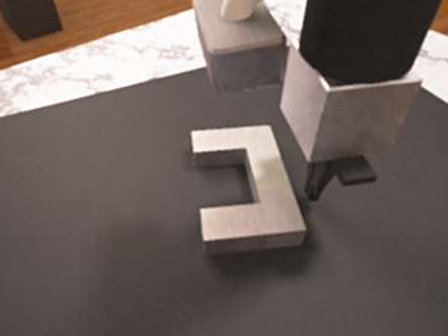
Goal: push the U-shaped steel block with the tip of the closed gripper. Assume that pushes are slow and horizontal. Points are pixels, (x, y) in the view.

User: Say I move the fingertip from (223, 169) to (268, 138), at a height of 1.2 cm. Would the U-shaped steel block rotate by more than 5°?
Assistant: Yes

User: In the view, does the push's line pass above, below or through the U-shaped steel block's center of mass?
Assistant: Above it

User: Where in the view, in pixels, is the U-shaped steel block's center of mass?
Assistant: (249, 181)
